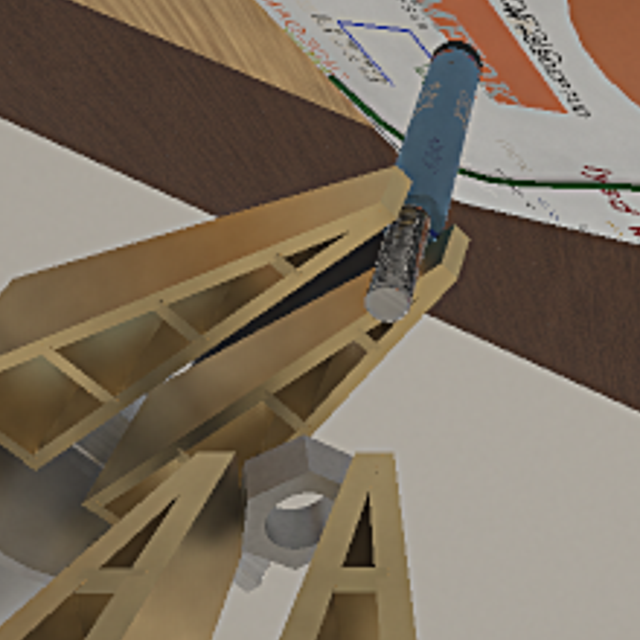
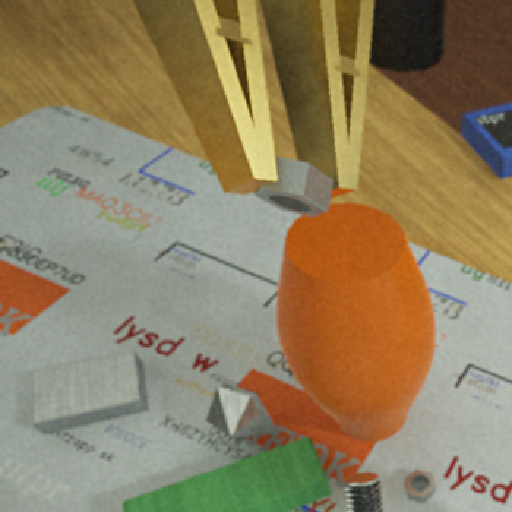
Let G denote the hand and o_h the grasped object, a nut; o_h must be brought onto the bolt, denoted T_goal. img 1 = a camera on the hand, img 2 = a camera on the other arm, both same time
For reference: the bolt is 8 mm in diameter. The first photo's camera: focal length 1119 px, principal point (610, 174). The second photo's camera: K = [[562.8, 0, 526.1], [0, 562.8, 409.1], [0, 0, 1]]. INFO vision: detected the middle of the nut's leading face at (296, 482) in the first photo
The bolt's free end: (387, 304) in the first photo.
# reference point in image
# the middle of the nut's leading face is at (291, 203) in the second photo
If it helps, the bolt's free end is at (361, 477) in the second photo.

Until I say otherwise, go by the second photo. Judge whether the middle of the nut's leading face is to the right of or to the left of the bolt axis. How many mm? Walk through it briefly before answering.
Leading end at (291, 203), bolt at (361, 477)
Gap along the axis ≈ 58.0 mm
Pushed straight on, it lands at (324, 467)
Its miss has a component of 35.2 px to the left
Scale that way ≈ 4.68 px/mm
Offset = 35.2 / 4.68 = 7.5 mm
So: 7.5 mm left
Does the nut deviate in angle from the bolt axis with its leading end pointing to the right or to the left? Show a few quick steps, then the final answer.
Leading end at (291, 203)
10 mm back along its center line: (299, 156)
If it were straight, that would be at (284, 151)
The difference has a component of 14.2 px to the right
At about 5.22 px/mm, that's 14.2 / 5.22 = 2.7 mm
Its back end leans asin(2.7 / 10) = 16° that way, so its leading end points to the left
So: Left
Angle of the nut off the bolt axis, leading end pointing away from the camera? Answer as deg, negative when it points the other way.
-10
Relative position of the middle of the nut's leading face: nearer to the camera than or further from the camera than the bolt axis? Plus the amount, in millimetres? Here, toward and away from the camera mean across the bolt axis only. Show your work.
The second photo: leading end at (291, 203), bolt at (361, 477)
The first photo: leading end at (296, 482), bolt at (387, 304)
Let g be the gap along the axis, d the offset away from the second photo's camera, and s the offset to the right in the second photo
s ≈ -7.5 mm
In the second photo it looks 58.2 mm out along the axis: 0.95 g + 0.33 d + 0.01 s = 58.2
In the first photo it looks 23.2 mm out along the axis: 0.57 g - 0.79 d + 0.21 s = 23.2
Solving: g = 57.8 mm, d = 10.3 mm
So: 10.3 mm further
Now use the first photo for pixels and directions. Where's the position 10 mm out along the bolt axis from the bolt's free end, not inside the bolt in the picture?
(377, 338)
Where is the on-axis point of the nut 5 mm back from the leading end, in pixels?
(300, 510)
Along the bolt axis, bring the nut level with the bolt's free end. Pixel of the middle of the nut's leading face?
(377, 238)
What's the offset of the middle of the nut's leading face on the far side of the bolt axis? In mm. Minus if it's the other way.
-12.2
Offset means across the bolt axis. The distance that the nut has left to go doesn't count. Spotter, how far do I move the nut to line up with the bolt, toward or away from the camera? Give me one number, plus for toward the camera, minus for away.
-12.2 mm
